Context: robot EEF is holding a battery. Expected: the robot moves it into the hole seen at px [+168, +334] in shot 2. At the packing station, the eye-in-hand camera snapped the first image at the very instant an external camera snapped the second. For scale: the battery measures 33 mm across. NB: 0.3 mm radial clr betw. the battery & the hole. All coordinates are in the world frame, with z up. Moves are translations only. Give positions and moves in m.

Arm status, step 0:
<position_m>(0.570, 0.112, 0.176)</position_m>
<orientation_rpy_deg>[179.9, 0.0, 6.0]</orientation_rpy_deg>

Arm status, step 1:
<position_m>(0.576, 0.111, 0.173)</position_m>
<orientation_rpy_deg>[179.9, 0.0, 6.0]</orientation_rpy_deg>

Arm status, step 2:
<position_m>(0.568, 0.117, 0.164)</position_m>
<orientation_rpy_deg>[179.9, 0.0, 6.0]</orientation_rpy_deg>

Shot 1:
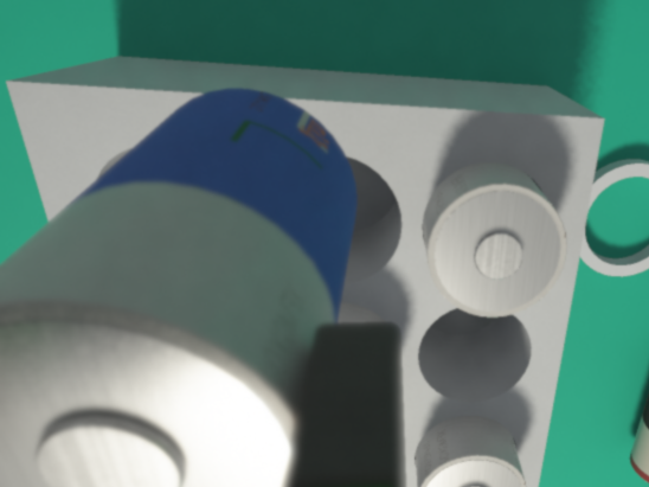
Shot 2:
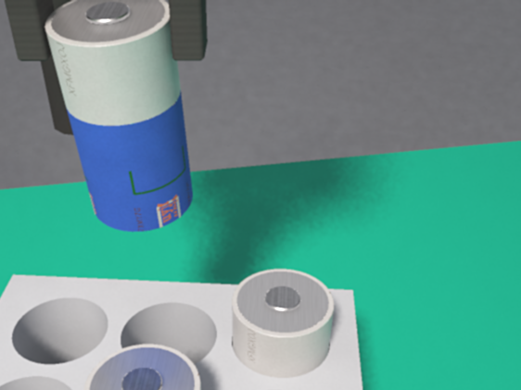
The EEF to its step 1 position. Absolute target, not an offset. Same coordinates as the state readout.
(0.576, 0.111, 0.173)
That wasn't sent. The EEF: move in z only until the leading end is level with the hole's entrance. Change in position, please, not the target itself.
(0.000, 0.000, -0.043)
